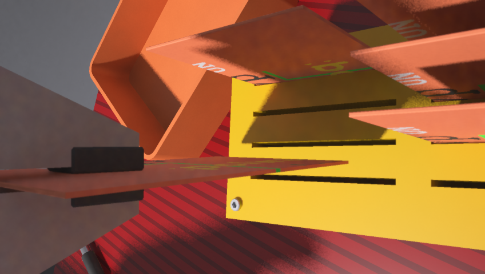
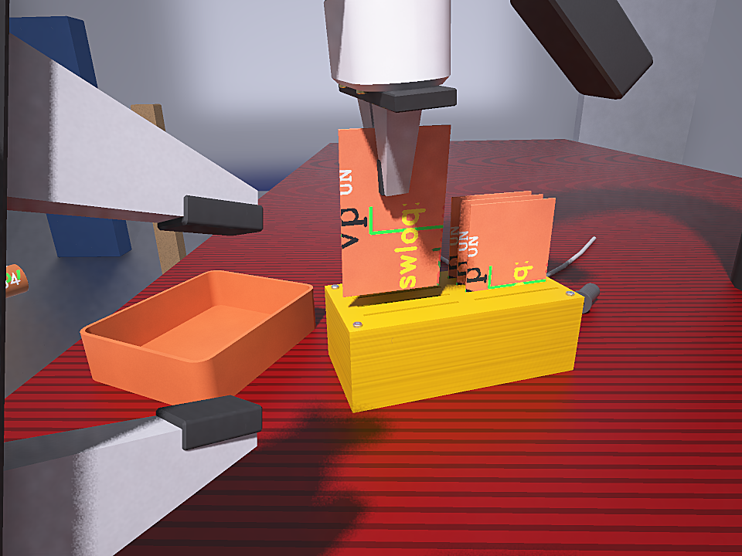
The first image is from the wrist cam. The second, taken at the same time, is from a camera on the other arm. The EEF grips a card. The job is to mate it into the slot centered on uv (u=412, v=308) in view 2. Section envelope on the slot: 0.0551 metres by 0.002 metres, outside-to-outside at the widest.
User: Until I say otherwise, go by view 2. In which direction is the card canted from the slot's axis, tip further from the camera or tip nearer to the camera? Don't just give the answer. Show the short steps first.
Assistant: If it were straight, the card would be seen about 68° from end-on
It's seen about 61° from end-on
Its rear end leans 68 - 61 = 7° nearer to the camera, so its tip points further from the camera
Final answer: Further
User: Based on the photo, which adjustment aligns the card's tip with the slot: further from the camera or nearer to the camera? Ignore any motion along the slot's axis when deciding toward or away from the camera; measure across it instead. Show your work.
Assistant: View 2: tip at (391, 291), slot at (412, 308)
View 1: tip at (274, 159), slot at (314, 178)
Let g be the gap along the axis, d the offset away from view 2's camera, and s the offset to the right in view 2
s ≈ -11.2 mm
In view 2 it looks 9.2 mm out along the axis: 0.91 g + 0.42 d + 0.01 s = 9.2
In view 1 it looks -5.7 mm across the axis (down is positive): -0.95 d + 0.33 s = -5.7
Solving: g = 9.3 mm, d = 2.1 mm
Final answer: Nearer
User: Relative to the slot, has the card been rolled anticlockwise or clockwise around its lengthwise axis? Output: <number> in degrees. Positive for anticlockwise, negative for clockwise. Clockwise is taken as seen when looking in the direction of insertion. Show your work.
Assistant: Across its tip, its midline runs from (345, 296) to (435, 285)
Matched to the slot, that would run from (345, 297) to (435, 284)
So it's rolled about 1° clockwise
Final answer: -1
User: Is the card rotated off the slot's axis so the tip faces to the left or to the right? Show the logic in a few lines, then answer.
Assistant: Tip at (391, 291)
50 mm back along its center line: (394, 202)
If it were straight, that would be at (391, 199)
The difference has a component of 2.9 px to the right
At about 2.0 px/mm, that's 2.9 / 2.0 = 1.4 mm
Its rear end leans asin(1.4 / 50) = 2° that way, so its tip points to the left
Final answer: Left
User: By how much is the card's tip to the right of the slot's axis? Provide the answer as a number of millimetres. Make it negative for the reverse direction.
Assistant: -11.2
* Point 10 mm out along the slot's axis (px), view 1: (297, 177)
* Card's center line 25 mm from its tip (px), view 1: (223, 163)
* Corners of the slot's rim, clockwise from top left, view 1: (251, 173), (394, 178), (394, 185), (251, 179)
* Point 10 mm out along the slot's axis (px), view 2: (412, 291)
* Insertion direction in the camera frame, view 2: [0.02, 0.93, 0.36]
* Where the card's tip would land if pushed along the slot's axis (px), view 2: (391, 306)
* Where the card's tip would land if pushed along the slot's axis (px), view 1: (290, 161)
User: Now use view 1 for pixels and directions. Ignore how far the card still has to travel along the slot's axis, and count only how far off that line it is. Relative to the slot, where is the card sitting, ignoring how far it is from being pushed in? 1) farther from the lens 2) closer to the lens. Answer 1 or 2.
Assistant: 1
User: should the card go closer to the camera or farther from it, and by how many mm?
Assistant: closer to the camera, 10.0 mm
